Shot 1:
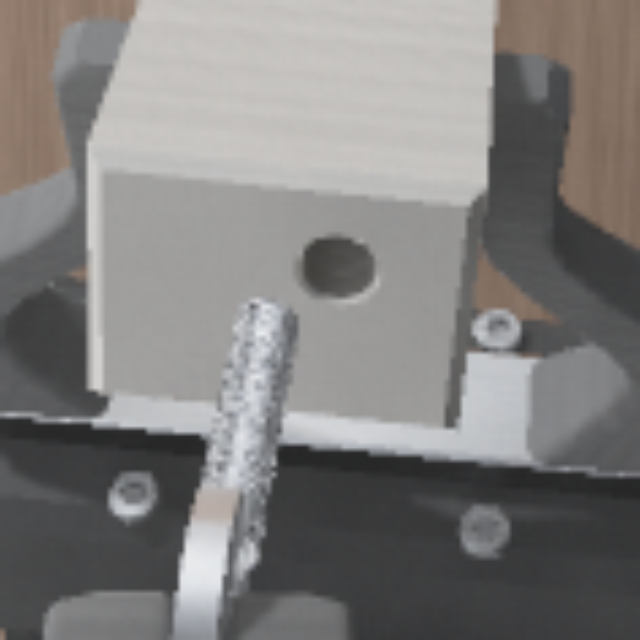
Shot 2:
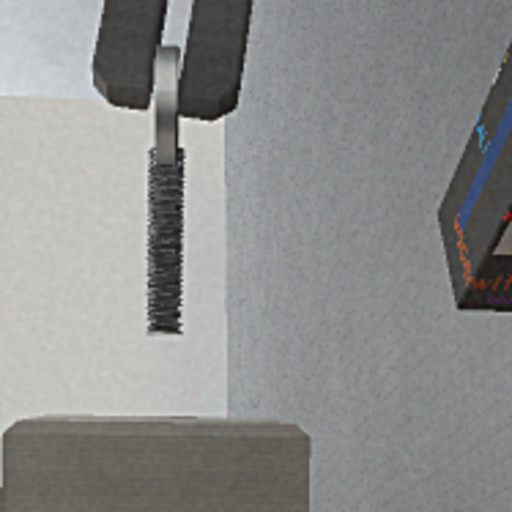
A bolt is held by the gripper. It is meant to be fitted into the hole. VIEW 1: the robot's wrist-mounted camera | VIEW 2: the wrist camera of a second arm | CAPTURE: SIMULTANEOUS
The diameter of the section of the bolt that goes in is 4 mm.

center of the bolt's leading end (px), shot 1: (268, 321)
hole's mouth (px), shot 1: (338, 270)
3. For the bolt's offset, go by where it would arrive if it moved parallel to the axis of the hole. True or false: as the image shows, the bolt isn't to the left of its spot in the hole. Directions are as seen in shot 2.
False
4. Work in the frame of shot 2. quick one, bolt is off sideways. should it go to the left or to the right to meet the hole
to the right
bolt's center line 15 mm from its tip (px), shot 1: (234, 495)
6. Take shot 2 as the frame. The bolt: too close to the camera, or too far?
Too far
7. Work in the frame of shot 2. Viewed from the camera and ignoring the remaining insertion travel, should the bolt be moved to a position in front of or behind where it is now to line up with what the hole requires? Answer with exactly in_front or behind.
in_front
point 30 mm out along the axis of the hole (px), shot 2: (203, 121)
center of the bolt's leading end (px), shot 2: (163, 334)
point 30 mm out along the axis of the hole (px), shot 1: (285, 621)
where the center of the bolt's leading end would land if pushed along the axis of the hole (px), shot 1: (284, 239)
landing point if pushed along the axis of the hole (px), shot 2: (162, 417)
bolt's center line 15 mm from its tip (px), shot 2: (166, 189)
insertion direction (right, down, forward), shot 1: [0.09, -0.52, 0.85]
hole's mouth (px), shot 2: (199, 418)
